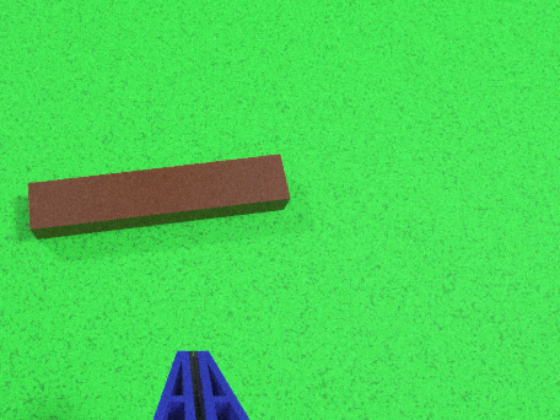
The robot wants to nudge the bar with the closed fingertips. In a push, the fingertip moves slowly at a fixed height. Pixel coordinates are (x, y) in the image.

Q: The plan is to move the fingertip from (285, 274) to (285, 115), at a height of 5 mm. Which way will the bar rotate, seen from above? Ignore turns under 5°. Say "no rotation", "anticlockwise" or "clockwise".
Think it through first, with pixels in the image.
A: In the image, it goes mostly up.
The center of mass is at (158, 196).
The push's line passes right of the center of mass.
Pushing up, right of the center of mass, turns it counterclockwise.
Answer: anticlockwise
